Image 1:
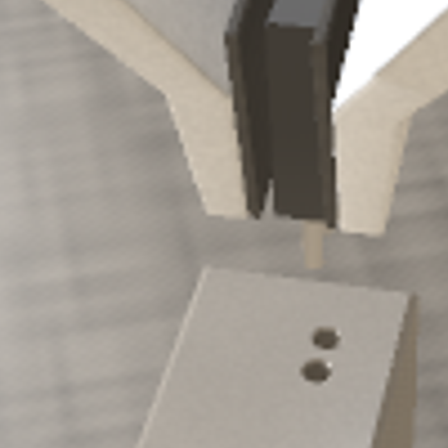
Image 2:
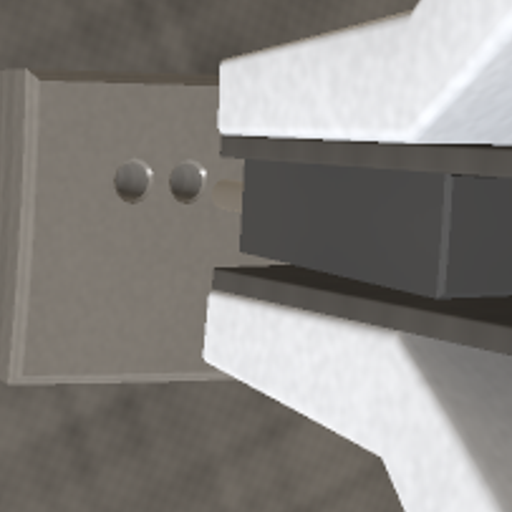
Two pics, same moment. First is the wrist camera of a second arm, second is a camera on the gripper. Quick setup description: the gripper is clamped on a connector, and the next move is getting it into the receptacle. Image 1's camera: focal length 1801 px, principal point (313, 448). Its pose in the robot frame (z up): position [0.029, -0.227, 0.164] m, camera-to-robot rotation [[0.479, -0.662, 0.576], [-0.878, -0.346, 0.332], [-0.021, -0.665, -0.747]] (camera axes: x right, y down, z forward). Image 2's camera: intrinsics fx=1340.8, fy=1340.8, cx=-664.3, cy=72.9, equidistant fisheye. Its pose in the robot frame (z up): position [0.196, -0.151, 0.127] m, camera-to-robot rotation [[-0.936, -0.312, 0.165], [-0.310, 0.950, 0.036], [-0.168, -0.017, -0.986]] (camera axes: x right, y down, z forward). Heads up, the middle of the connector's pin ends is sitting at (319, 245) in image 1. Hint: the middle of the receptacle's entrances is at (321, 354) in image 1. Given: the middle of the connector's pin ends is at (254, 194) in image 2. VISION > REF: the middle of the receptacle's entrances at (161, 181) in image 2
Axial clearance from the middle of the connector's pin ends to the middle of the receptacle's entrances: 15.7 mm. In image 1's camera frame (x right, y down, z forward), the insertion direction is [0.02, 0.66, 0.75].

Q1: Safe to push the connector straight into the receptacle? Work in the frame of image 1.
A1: Yes. It's lined up and straight, so push it straight in.

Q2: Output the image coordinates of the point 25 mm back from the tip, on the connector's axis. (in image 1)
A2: (313, 40)

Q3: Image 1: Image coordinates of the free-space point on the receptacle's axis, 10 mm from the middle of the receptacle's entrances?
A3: (320, 286)

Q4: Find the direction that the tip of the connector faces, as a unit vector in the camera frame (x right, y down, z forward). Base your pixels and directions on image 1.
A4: [0.02, 0.66, 0.75]

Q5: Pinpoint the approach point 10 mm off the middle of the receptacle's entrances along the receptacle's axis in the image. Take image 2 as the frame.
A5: (217, 189)

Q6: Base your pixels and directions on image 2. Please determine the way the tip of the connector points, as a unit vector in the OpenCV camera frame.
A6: [0.17, 0.02, 0.99]

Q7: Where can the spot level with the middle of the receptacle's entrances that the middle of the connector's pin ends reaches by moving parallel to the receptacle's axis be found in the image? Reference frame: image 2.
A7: (162, 181)

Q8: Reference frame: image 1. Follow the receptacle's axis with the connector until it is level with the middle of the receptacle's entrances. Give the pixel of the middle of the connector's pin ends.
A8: (321, 354)
